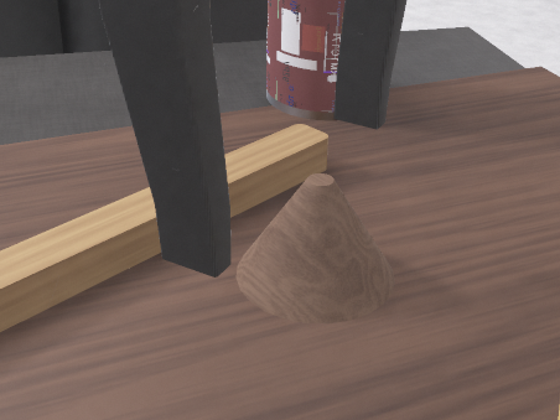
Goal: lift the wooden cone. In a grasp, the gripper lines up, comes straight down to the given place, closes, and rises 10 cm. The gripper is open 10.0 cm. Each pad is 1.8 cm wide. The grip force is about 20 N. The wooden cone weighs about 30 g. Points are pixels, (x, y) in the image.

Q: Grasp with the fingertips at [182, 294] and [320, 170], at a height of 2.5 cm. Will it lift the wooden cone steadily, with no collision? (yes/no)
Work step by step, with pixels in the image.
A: Way in: clear.
The fingers overlap it by 1.2 cm from their tips.
They meet a corner or a slope.
That's too steep for friction to hold.
Answer: no
